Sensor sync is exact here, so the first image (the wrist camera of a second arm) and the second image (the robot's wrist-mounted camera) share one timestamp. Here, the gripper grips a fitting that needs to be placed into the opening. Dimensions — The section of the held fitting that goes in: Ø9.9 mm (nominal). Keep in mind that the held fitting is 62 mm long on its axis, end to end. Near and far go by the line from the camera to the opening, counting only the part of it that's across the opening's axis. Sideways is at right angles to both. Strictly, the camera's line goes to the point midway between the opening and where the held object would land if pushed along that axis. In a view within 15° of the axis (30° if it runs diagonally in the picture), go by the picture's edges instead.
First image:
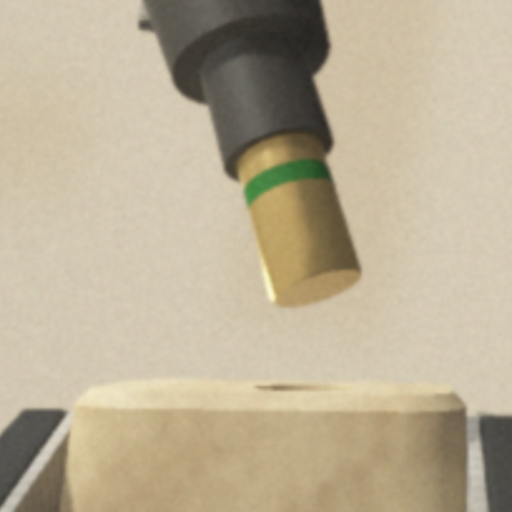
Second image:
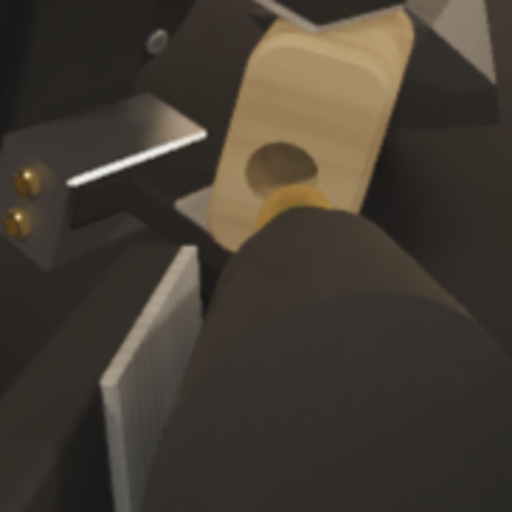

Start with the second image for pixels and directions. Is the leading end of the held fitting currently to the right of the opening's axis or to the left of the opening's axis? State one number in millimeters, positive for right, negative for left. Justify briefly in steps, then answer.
Tip at (295, 221), opening at (282, 174)
Gap along the axis ≈ 9.5 mm
Pushed straight in, it lands at (311, 183)
Its miss has a component of 30.4 px right
Scale that way ≈ 7.13 px/mm
Offset = 30.4 / 7.13 = 4.3 mm
Final answer: 4.3
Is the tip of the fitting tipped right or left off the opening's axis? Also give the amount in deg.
Left, 9°
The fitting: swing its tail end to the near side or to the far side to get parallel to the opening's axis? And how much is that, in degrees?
Far side, 22°
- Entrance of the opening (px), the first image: (307, 387)
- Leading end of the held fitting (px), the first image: (318, 289)
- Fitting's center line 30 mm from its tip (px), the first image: (252, 58)
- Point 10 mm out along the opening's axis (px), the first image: (313, 282)
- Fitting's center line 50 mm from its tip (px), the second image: (333, 402)
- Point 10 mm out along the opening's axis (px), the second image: (262, 214)
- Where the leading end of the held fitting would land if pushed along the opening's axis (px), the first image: (313, 385)
